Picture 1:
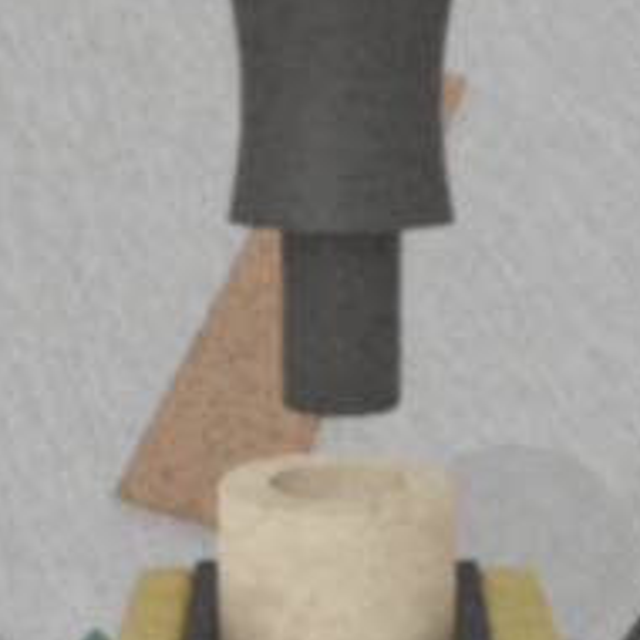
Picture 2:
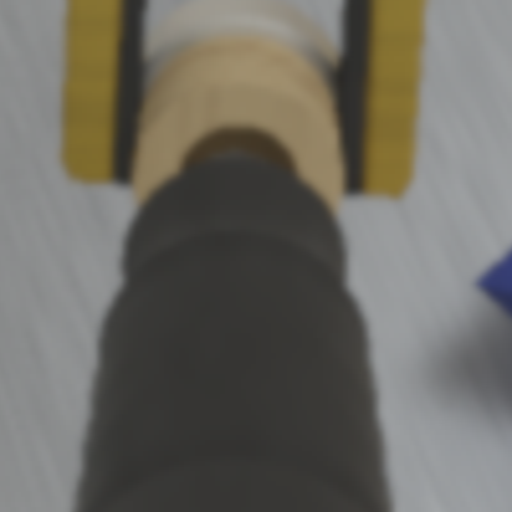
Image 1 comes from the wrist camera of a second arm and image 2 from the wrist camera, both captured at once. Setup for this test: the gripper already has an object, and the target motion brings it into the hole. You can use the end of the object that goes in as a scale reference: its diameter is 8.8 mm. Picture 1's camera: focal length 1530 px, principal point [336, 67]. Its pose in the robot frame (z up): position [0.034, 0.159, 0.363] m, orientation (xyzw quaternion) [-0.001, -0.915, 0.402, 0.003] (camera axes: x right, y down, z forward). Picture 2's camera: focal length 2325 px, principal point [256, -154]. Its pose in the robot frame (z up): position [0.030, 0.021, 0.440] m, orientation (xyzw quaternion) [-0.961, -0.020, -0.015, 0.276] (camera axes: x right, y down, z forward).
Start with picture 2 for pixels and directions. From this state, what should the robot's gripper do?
It's lined up and straight, so slide it straight in.
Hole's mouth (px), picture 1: [336, 481]
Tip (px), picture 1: [340, 405]
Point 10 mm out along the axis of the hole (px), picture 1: [336, 343]
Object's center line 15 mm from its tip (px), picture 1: [341, 197]
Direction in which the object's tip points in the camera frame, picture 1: [0.00, 1.00, -0.01]
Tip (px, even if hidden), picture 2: [234, 203]
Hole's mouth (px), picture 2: [238, 183]
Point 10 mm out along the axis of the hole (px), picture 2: [238, 227]
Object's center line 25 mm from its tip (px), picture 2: [234, 328]
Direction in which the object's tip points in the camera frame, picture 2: [-0.01, -0.19, 0.98]
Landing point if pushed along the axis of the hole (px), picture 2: [234, 179]
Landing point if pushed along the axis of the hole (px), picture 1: [340, 482]
